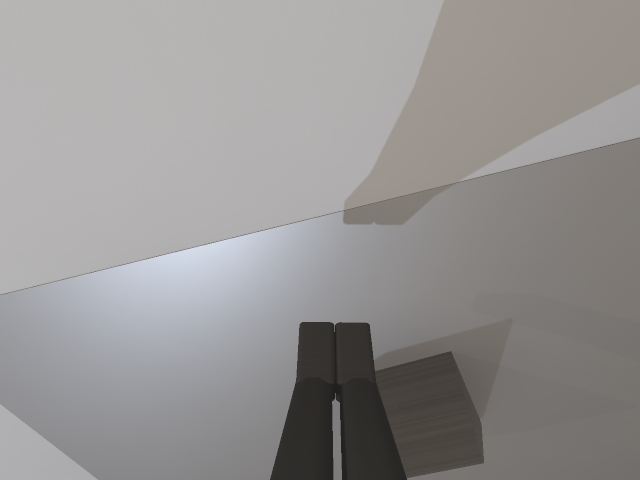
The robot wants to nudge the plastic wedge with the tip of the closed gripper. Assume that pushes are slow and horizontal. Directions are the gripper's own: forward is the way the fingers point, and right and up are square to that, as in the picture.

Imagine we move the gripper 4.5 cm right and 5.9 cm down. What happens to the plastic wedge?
It slides, and turns clockwise by about 25° (seen from above).

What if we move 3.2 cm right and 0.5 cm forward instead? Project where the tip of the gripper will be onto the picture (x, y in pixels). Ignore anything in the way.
(451, 320)

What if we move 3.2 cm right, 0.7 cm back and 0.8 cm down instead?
(452, 375)

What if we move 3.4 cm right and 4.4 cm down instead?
(432, 423)

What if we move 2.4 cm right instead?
(423, 333)

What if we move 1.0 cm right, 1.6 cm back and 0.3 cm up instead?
(379, 377)

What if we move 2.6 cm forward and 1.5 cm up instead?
(334, 229)

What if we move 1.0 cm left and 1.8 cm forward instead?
(299, 285)
